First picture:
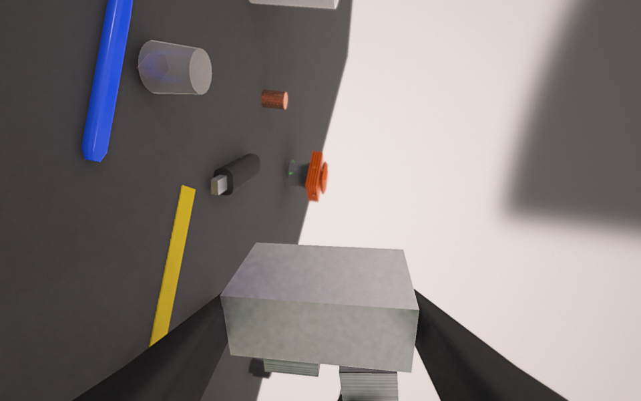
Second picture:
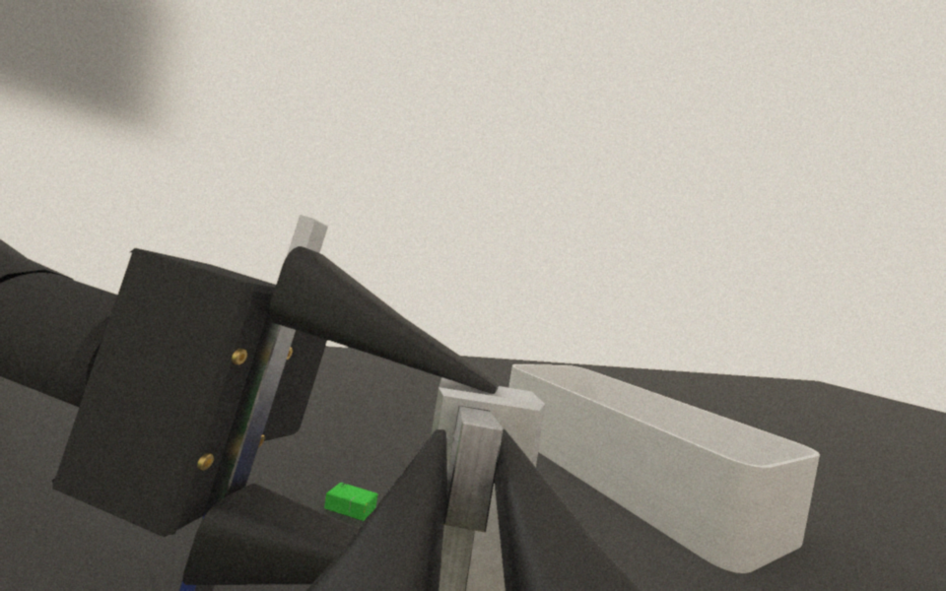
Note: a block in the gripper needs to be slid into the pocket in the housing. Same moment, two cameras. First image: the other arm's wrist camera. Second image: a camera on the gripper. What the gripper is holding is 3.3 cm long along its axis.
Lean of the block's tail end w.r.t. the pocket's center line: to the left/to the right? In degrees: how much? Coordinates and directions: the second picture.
Right, 1°

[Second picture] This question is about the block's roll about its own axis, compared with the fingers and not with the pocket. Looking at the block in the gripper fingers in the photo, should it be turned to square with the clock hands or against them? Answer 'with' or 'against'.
against

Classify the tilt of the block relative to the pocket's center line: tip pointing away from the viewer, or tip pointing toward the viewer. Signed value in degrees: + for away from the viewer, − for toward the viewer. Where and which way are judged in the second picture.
6

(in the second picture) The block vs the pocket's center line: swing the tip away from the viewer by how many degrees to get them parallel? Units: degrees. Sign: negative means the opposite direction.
-6

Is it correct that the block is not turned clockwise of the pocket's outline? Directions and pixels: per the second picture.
No

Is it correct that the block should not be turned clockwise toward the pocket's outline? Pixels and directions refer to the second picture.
Yes

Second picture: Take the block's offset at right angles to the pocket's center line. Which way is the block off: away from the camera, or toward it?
toward

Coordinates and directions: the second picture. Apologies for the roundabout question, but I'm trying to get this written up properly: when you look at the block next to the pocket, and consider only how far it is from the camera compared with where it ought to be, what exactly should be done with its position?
Move it farther from the camera
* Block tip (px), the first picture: (367, 361)
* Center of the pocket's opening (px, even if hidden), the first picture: (363, 342)
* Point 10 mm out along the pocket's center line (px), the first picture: (362, 364)
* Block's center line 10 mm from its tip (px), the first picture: (368, 382)
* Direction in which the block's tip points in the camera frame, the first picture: [-0.12, -0.93, -0.34]
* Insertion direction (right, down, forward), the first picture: [-0.02, -0.93, -0.36]
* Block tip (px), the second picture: (468, 445)
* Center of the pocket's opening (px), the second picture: (468, 443)
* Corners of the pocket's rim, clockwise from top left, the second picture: (458, 405), (490, 410), (479, 482), (447, 477)
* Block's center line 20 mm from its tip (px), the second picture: (471, 461)
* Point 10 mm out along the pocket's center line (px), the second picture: (469, 454)
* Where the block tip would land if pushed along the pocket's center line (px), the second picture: (467, 437)
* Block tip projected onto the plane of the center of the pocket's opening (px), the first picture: (367, 344)

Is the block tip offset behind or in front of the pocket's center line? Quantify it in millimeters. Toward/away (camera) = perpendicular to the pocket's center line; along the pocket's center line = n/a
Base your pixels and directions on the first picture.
In front, 1 mm
